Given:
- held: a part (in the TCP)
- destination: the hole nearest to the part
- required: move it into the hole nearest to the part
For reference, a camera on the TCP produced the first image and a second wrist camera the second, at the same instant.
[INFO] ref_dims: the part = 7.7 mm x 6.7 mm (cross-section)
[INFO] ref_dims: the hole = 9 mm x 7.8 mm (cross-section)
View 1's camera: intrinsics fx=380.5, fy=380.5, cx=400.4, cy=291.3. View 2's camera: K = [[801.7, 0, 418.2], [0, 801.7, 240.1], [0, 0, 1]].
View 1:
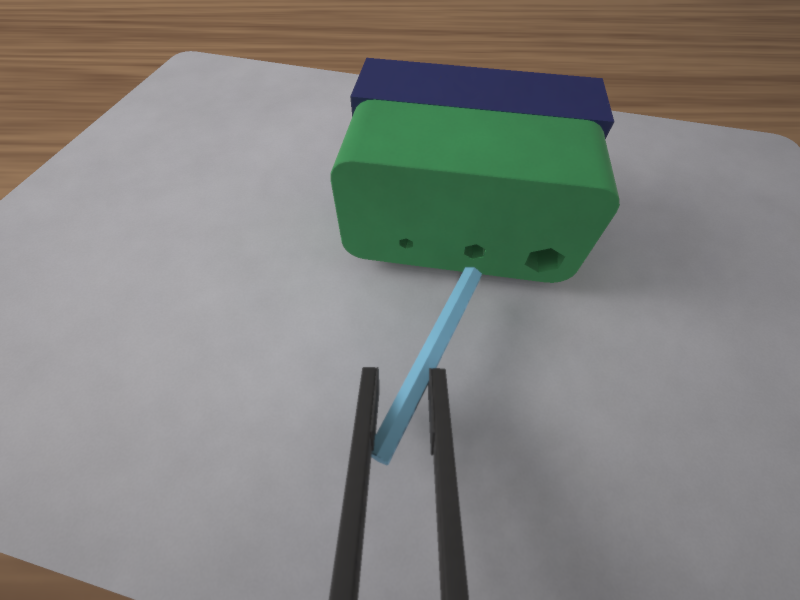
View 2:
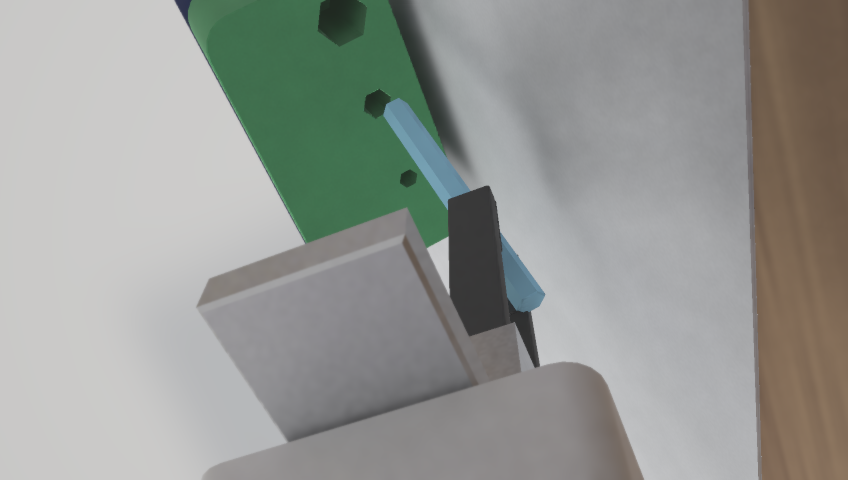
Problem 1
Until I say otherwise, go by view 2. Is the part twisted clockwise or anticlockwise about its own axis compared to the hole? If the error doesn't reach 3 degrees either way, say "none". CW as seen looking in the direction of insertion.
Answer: none
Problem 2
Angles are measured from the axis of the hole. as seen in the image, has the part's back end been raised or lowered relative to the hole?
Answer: it's been lowered.
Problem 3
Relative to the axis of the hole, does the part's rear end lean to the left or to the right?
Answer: right
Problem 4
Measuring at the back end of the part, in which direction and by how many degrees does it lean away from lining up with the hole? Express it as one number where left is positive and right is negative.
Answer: -5.0°
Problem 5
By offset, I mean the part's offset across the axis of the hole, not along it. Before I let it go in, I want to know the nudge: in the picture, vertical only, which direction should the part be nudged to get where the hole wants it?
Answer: Down
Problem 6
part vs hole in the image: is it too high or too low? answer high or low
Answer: high
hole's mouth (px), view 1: (474, 252)
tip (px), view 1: (473, 272)
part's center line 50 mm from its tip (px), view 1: (417, 381)
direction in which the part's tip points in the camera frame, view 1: [0.46, -0.72, 0.52]
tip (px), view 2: (394, 108)
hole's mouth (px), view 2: (377, 104)
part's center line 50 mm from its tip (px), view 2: (477, 226)
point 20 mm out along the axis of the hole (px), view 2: (401, 127)
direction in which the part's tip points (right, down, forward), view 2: [-0.43, -0.68, 0.59]
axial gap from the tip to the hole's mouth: 8 mm
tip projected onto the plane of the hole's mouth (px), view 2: (384, 99)
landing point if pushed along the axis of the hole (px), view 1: (474, 256)
